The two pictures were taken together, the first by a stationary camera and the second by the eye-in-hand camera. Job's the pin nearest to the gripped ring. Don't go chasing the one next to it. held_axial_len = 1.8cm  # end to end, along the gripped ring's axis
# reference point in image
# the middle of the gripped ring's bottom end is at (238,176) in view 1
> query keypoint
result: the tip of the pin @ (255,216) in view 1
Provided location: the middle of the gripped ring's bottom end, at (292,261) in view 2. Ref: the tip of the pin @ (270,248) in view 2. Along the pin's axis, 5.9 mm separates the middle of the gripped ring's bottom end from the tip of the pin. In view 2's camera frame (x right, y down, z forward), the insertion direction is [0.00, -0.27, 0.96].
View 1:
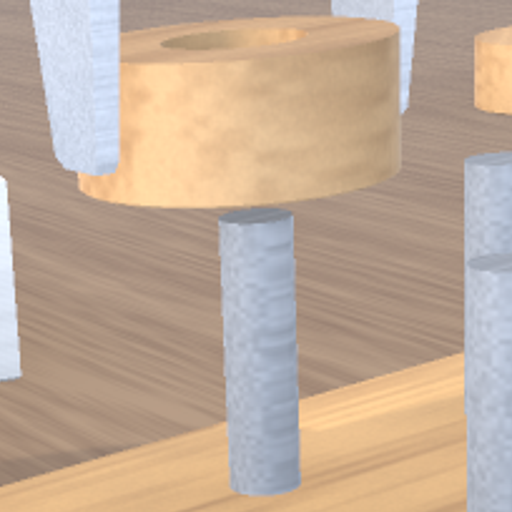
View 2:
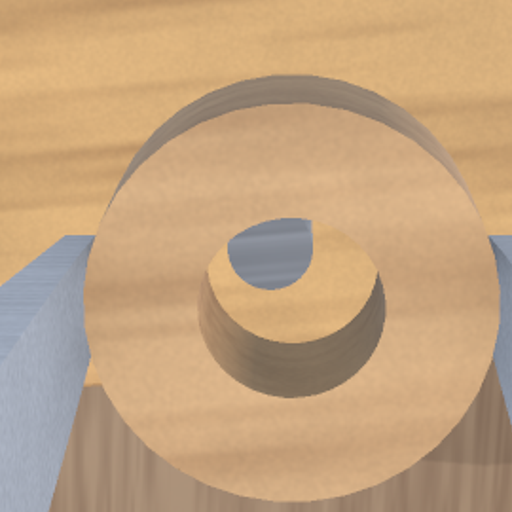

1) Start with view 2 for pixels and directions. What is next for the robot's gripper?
It's lined up and straight, so slide it straight on.

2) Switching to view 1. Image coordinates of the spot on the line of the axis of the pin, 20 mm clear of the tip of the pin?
(250,68)

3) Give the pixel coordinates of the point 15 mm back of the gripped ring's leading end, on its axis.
(234,64)

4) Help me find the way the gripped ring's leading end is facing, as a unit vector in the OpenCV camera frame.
[0.08, 0.93, 0.35]

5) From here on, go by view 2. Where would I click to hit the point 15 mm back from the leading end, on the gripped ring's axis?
(291,299)

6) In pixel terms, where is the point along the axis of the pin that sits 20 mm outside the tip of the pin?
(268,297)

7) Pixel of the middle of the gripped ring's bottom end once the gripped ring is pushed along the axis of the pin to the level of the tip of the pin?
(292,248)

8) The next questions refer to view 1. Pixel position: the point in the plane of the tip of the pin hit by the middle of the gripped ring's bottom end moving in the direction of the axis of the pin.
(240,219)
